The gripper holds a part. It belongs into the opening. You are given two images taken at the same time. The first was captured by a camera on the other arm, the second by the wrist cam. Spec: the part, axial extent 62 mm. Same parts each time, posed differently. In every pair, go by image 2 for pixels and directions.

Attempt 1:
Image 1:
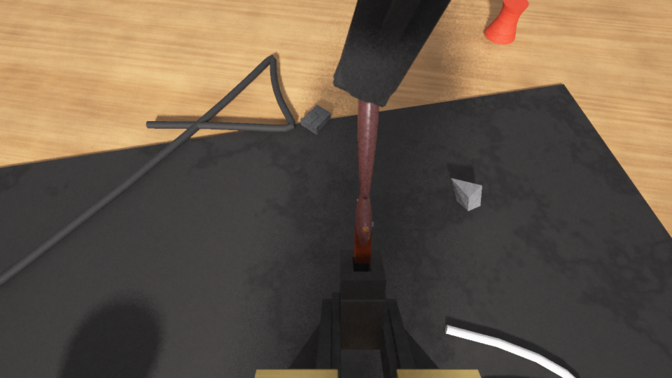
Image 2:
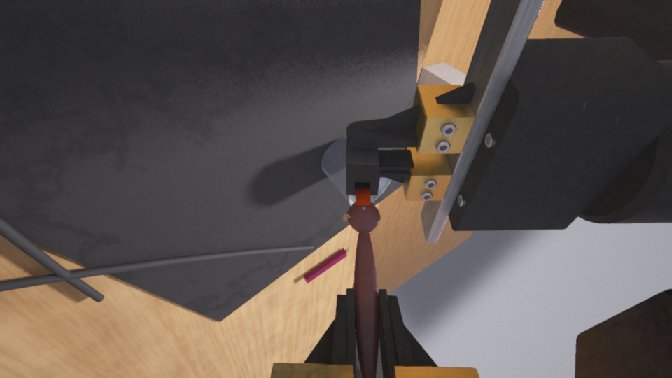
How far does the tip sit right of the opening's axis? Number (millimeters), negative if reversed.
0.0
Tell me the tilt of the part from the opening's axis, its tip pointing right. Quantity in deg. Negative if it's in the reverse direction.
0
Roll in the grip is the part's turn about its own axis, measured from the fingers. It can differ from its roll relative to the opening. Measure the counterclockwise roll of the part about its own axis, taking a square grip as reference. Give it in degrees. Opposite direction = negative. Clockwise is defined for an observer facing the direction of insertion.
0
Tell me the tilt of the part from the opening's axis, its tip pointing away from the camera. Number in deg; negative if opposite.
0
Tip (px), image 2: (362, 190)
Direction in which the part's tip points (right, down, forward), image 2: [0.03, -0.77, 0.63]

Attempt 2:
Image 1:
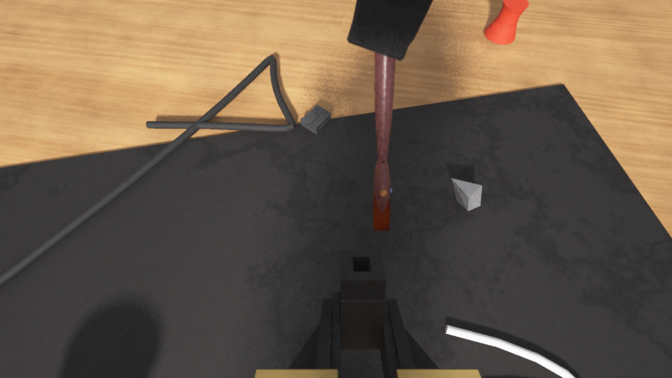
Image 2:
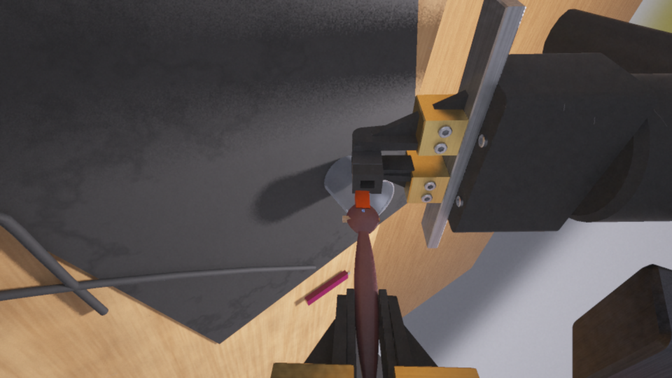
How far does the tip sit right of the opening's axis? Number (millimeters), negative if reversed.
-2.4
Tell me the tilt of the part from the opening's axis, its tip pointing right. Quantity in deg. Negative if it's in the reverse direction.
0
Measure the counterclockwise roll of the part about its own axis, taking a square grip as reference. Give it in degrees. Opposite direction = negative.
-4
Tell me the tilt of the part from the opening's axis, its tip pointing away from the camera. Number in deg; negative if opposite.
-2
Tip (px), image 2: (361, 193)
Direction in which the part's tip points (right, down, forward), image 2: [0.02, -0.74, 0.67]

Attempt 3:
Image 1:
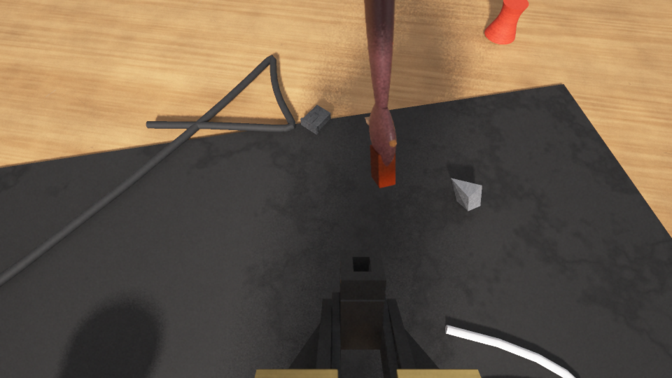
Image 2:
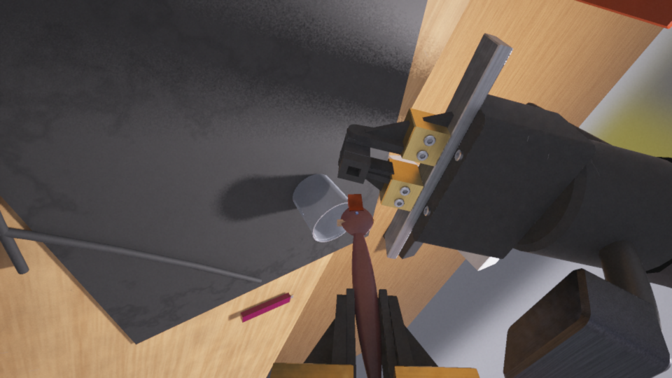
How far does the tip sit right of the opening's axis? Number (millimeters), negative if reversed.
+0.9
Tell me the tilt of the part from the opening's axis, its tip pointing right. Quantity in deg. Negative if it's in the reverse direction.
-7
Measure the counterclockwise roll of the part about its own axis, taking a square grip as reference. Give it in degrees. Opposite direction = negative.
0
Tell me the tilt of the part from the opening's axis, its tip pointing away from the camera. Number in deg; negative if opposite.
-7
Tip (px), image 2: (354, 197)
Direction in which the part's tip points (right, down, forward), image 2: [-0.04, -0.71, 0.71]

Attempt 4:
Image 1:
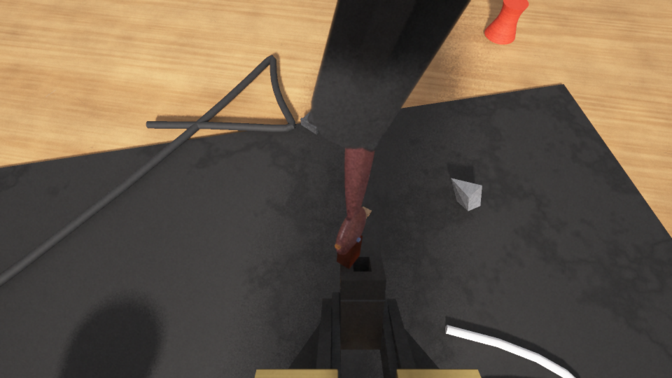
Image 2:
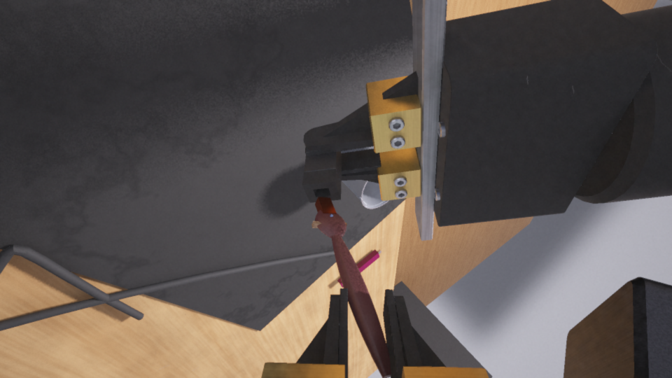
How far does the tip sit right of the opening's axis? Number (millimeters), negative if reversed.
+0.3
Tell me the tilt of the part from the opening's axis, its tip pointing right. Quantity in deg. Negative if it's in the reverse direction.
-18
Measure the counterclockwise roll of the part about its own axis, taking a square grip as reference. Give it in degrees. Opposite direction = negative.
-23
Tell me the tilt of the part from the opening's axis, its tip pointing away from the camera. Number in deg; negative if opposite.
+7
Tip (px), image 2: (322, 200)
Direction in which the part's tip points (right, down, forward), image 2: [-0.29, -0.67, 0.68]

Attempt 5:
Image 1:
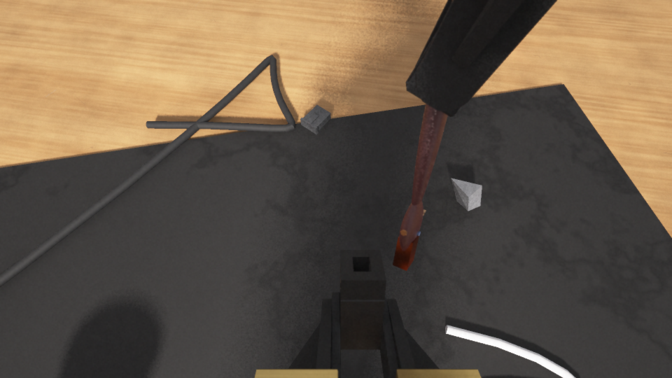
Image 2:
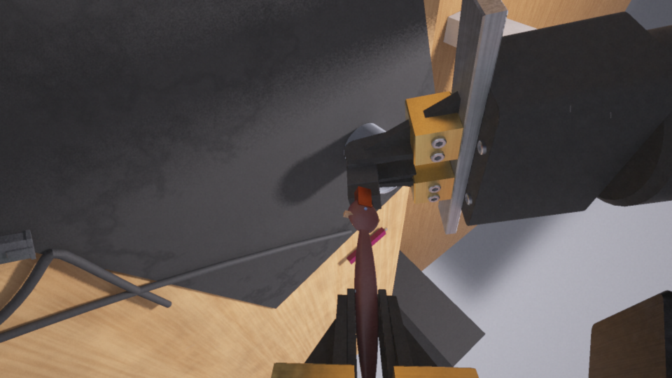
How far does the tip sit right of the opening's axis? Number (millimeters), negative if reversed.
-0.6
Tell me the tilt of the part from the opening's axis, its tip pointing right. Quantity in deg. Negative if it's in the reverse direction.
+2
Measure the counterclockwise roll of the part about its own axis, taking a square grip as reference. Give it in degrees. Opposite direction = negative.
-20
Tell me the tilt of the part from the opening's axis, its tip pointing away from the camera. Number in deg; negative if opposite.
+5
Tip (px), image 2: (362, 190)
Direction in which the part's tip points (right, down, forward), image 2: [0.03, -0.77, 0.63]

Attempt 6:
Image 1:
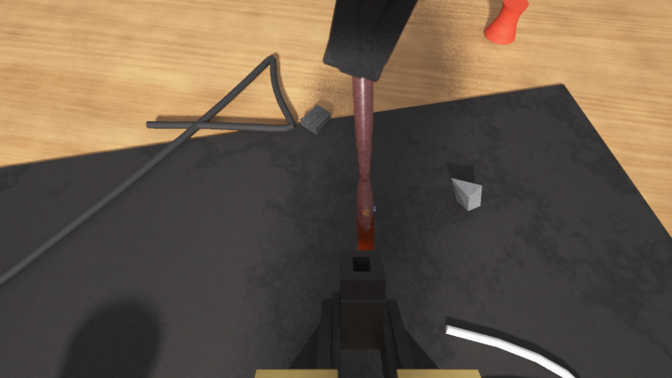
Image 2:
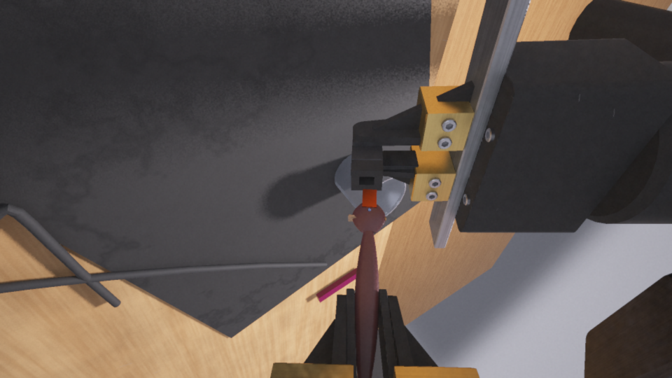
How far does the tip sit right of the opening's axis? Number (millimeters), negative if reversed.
+1.1
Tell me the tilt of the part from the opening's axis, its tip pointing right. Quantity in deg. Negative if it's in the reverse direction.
+1
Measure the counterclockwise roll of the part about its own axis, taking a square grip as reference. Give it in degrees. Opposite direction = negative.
0
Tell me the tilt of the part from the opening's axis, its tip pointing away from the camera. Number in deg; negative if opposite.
-3
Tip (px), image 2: (369, 192)
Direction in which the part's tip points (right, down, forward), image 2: [0.09, -0.76, 0.65]
